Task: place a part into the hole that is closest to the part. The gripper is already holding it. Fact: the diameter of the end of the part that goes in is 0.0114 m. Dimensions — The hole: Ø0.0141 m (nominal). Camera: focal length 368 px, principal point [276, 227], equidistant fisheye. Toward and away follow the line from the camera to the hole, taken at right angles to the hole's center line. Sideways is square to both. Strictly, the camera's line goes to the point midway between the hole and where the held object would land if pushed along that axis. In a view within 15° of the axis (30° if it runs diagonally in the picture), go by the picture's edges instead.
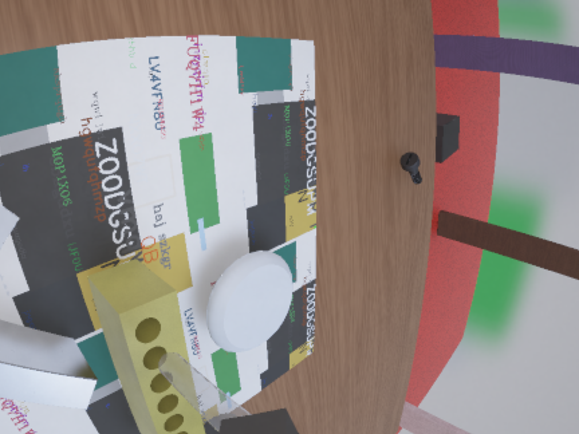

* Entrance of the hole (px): [148, 330]
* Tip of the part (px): [169, 363]
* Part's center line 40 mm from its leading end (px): [216, 407]
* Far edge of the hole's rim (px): [155, 338]
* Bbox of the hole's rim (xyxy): [135, 317, 160, 343]
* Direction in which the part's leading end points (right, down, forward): [-0.62, -0.08, 0.78]
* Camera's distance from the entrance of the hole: 18.1 cm
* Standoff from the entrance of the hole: 2.5 cm
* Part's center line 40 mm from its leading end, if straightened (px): [228, 418]
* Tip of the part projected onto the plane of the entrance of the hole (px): [143, 335]
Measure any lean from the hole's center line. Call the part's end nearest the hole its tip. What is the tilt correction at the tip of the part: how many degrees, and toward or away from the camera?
12.8° toward the camera
